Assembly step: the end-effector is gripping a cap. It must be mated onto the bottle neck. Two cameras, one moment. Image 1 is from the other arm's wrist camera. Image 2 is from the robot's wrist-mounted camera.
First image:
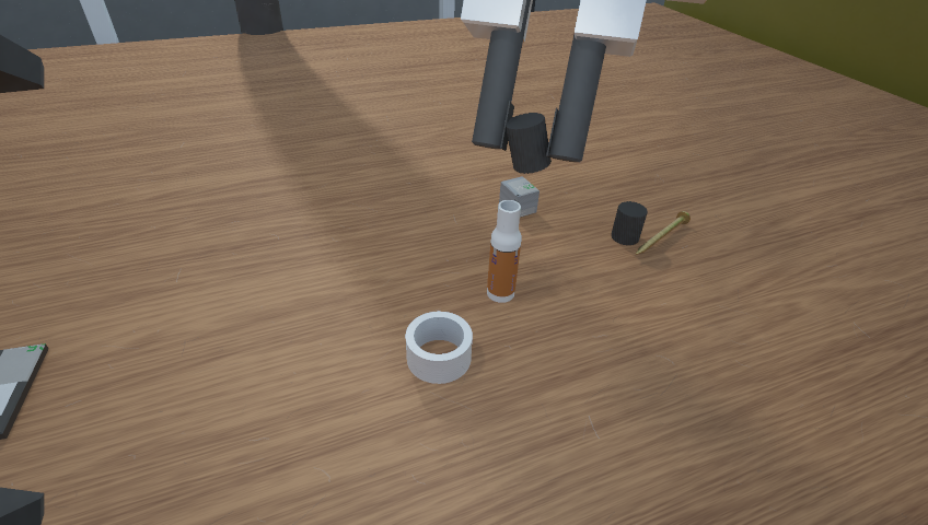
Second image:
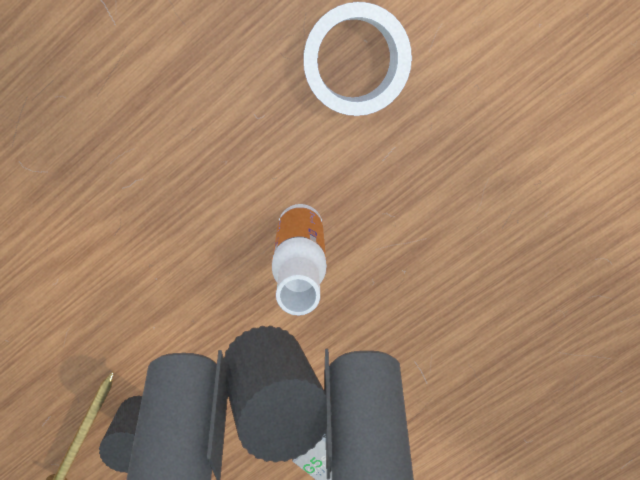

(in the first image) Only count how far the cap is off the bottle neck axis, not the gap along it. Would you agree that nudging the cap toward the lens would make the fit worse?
No
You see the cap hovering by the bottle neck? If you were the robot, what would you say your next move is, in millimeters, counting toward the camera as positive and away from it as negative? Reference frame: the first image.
+5 mm
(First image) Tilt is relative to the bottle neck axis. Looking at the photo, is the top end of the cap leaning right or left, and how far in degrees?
Left, 15°
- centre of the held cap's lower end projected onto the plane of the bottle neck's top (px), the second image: (268, 318)
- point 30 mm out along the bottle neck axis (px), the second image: (295, 366)
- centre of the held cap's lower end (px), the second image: (262, 362)
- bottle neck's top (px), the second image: (298, 295)
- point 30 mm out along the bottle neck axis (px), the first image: (515, 144)
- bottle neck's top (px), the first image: (509, 205)
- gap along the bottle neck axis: 0.019 m
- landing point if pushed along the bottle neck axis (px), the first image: (527, 202)
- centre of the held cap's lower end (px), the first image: (532, 164)
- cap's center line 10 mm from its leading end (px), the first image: (528, 143)
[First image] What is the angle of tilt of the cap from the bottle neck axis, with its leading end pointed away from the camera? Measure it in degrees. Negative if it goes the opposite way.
-2
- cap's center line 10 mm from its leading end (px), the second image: (273, 389)
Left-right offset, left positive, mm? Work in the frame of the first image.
-8 mm
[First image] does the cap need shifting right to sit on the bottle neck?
no
